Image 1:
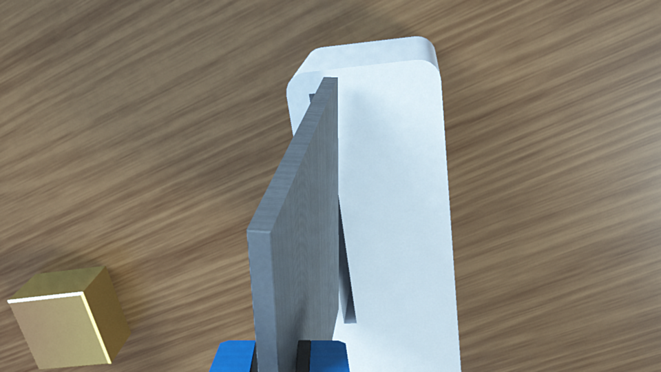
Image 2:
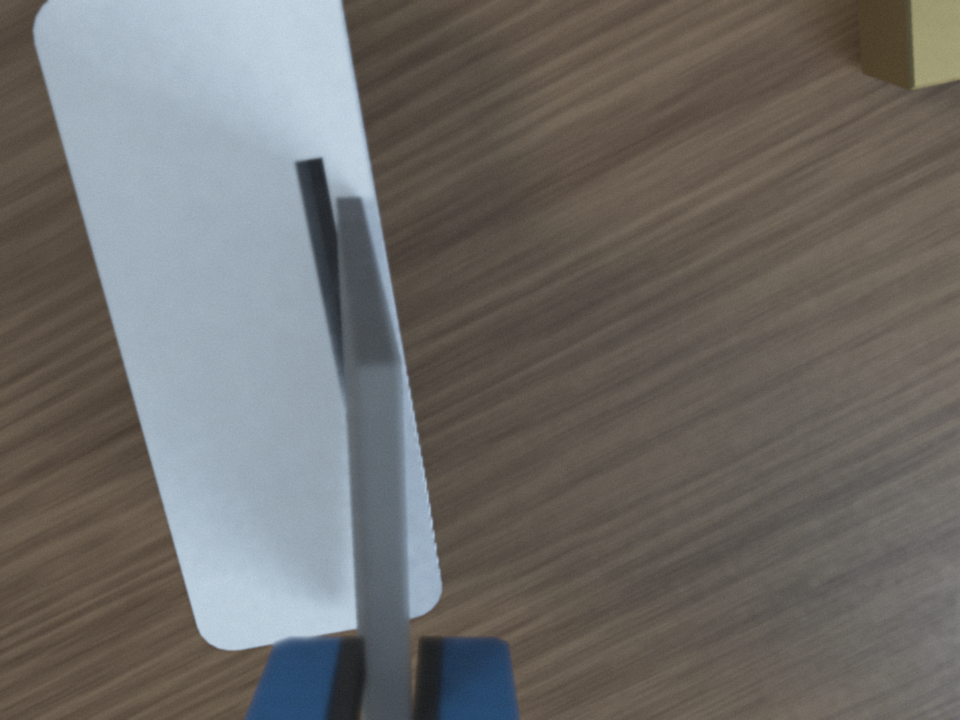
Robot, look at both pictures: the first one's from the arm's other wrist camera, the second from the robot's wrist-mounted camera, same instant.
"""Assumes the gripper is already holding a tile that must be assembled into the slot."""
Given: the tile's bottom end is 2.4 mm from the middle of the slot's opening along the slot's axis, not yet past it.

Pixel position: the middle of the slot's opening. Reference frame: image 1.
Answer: (334, 217)
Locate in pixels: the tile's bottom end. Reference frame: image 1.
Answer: (332, 203)
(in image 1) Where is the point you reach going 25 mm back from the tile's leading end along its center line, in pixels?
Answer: (317, 255)
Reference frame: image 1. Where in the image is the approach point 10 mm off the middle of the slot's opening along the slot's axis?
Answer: (330, 234)
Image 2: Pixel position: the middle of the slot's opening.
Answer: (354, 392)
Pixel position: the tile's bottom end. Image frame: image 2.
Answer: (359, 432)
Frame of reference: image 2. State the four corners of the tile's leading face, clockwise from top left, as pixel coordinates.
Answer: (335, 196), (361, 196), (379, 638), (357, 640)
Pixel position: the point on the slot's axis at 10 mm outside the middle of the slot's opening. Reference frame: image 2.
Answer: (355, 421)
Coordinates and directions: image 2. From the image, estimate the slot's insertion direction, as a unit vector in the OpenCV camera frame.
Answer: [-0.11, -0.37, 0.92]
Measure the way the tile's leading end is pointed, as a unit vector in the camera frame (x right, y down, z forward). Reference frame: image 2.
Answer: [-0.14, -0.31, 0.94]
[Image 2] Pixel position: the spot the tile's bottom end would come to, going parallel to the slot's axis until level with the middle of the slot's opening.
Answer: (358, 425)
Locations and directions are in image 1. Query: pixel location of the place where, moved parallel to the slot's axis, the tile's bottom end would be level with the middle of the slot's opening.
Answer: (333, 199)
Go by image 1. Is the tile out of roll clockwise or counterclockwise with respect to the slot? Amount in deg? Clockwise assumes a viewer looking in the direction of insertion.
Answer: 8° clockwise
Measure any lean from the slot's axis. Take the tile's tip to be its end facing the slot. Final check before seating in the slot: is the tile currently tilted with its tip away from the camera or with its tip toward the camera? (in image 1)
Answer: It is tilted with its tip 4° toward the camera.
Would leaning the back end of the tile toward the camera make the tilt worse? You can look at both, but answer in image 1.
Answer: No
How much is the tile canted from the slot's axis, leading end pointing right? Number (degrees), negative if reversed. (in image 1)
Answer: 1
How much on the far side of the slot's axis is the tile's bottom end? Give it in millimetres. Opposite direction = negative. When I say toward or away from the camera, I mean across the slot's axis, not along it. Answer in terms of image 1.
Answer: -5.0
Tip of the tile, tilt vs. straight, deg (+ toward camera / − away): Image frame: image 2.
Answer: -4°
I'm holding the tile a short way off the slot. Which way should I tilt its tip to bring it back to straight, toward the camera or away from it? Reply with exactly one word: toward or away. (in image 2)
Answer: toward
